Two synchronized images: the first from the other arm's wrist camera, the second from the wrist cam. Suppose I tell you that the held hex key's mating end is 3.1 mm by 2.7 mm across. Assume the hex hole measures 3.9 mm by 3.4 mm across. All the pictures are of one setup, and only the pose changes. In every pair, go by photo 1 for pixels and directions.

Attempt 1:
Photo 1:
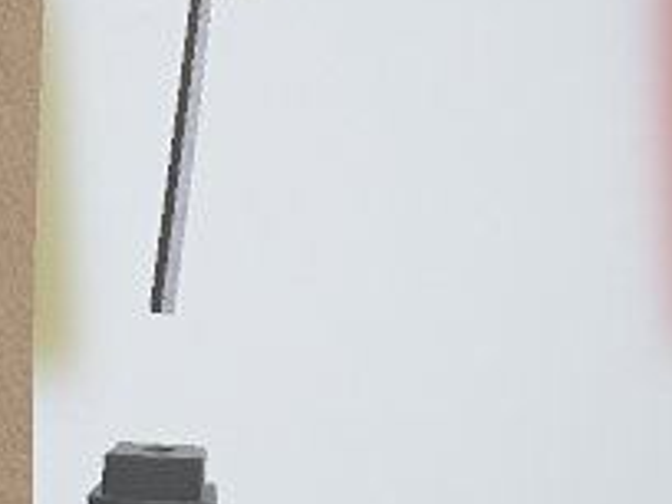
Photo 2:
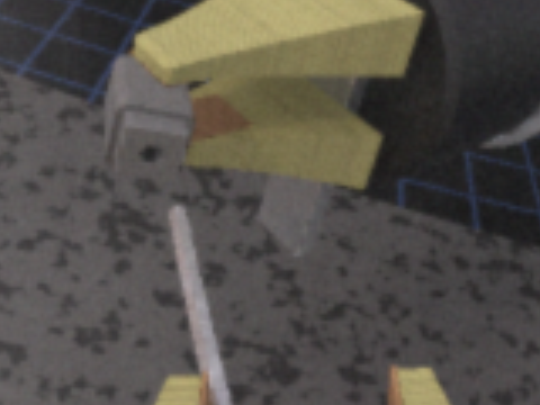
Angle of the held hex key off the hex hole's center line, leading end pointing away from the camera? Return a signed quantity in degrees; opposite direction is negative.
0
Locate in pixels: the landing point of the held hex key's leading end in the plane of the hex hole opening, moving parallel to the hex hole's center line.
x=154, y=453

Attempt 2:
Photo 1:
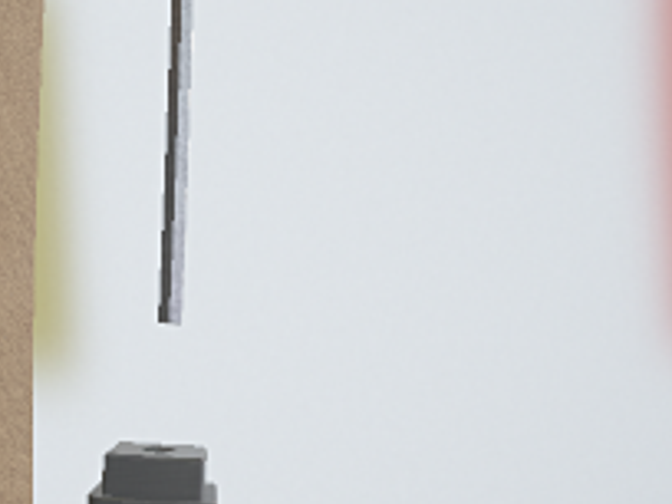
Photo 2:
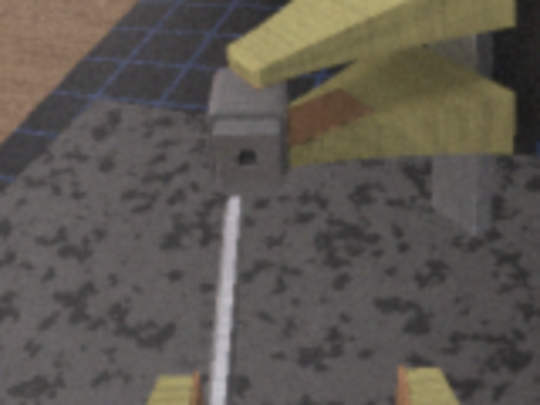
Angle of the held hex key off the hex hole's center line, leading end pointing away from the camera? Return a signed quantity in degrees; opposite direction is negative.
0
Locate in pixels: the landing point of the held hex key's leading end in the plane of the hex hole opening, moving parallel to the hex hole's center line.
x=164, y=448

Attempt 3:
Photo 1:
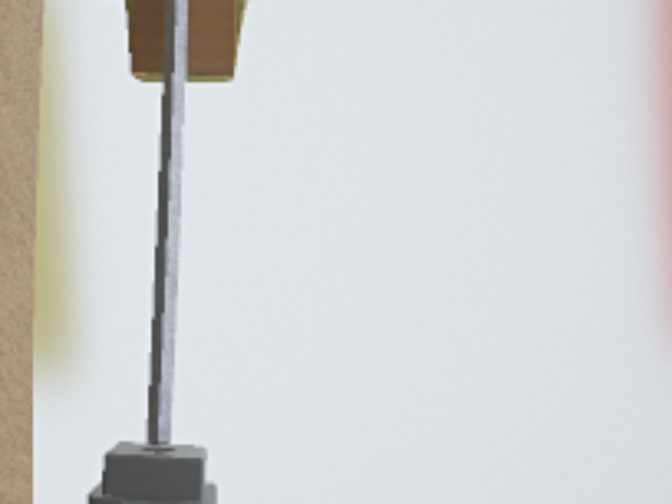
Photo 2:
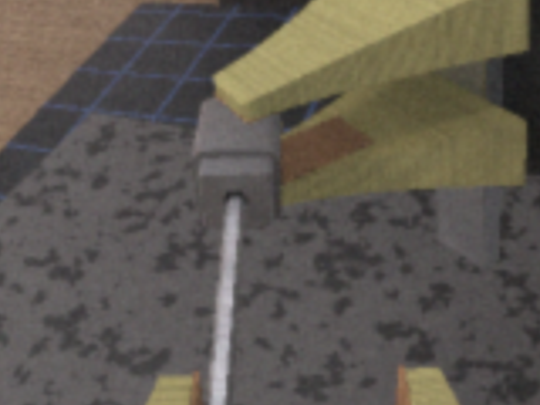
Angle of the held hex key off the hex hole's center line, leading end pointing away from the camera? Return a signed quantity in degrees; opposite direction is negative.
0
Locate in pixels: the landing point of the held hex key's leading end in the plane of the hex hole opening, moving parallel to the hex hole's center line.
x=158, y=449

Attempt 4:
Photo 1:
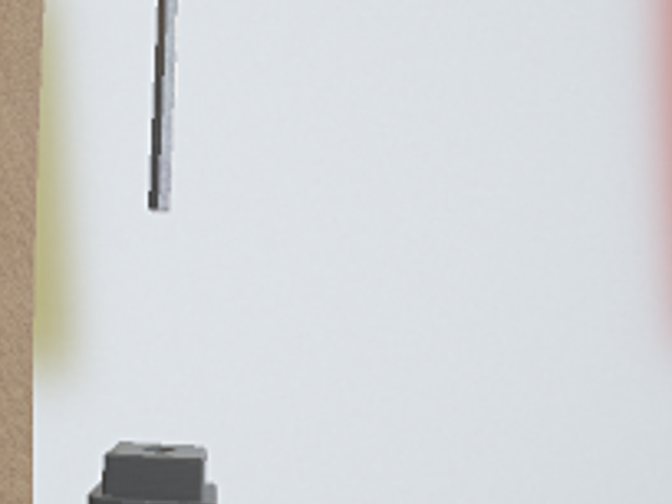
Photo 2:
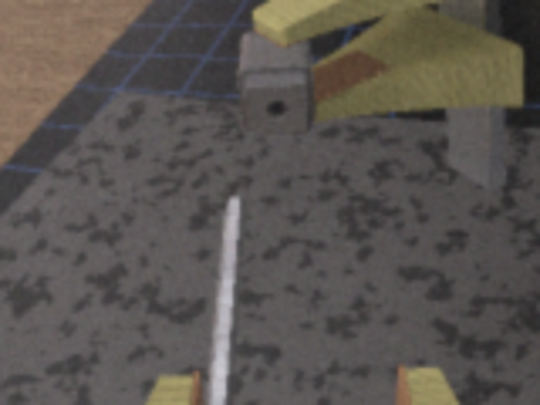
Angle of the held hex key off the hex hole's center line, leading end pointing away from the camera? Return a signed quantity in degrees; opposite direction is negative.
0
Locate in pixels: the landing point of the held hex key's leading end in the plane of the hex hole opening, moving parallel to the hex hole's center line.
x=148, y=441
